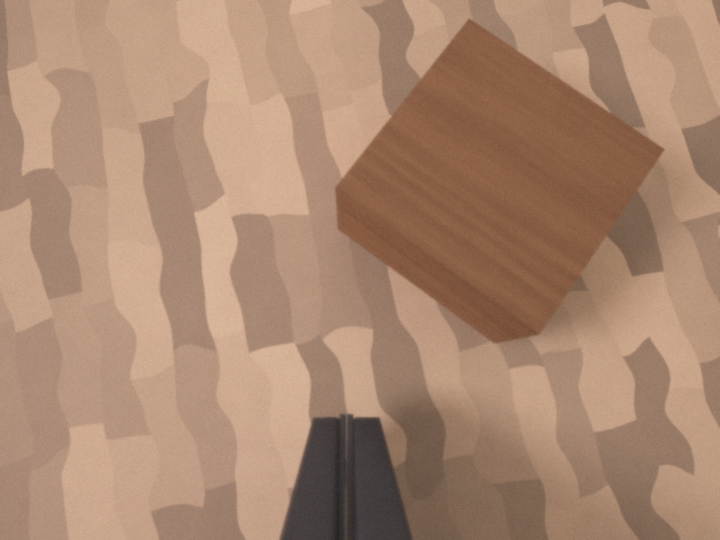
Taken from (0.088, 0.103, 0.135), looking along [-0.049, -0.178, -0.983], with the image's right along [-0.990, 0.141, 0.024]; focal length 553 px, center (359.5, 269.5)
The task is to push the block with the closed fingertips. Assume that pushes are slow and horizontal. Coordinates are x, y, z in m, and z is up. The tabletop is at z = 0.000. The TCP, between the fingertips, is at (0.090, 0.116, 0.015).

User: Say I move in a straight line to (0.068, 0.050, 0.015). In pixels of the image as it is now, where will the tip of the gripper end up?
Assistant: (404, 131)

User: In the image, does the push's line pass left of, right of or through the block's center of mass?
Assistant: Left of it

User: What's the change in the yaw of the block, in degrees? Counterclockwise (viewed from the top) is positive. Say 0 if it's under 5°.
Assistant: -46

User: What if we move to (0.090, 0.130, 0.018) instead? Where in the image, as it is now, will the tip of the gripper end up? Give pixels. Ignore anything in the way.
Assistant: (355, 510)

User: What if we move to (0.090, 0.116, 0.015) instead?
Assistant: (346, 438)

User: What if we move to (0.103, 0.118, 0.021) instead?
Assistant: (280, 458)

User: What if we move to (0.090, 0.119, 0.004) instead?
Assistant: (348, 447)
